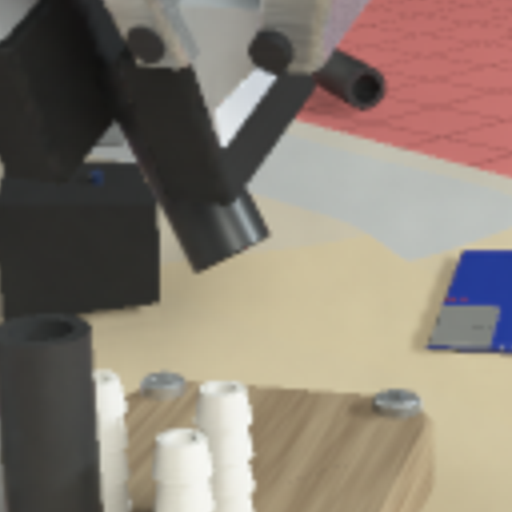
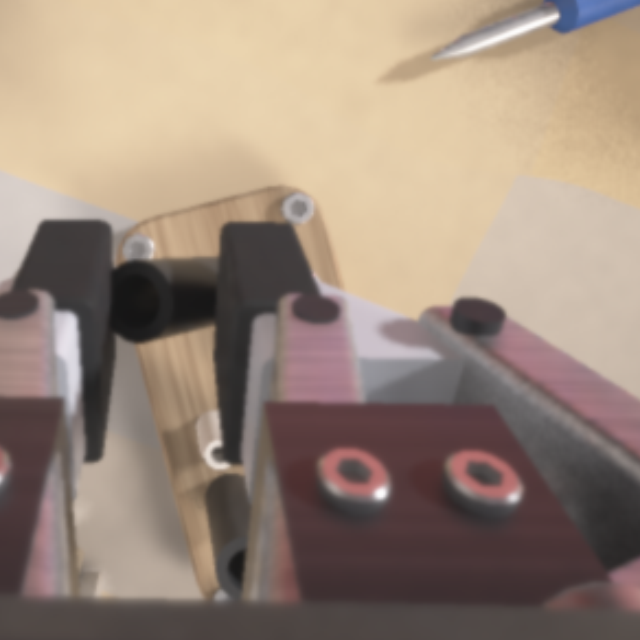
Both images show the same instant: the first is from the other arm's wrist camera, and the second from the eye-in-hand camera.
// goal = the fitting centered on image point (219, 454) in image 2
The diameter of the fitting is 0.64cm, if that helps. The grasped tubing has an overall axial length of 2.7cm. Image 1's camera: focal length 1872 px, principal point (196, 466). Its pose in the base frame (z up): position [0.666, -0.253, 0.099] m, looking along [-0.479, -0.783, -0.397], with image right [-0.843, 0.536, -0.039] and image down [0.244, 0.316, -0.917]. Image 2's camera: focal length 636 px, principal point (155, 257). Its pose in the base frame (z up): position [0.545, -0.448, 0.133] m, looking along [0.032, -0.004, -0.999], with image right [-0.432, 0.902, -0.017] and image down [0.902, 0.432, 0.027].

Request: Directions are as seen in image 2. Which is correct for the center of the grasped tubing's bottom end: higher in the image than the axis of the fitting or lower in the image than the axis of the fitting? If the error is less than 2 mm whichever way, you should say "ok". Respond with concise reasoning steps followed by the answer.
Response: Leading end at (228, 288), fitting at (219, 454)
Gap along the axis ≈ 6.3 mm
Pushed straight on, it lands at (224, 285)
Its miss has a component of 169.2 px toward the top of the picture
Scale that way ≈ 5.9 px/mm
Offset = 169.2 / 5.9 = 28.7 mm
So: Higher
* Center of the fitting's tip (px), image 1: (96, 378)
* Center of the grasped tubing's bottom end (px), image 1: (233, 255)
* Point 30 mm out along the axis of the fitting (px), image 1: (79, 111)
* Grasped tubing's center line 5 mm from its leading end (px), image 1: (214, 219)
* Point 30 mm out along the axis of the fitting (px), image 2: (240, 538)
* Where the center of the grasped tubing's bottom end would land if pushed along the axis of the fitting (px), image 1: (235, 305)
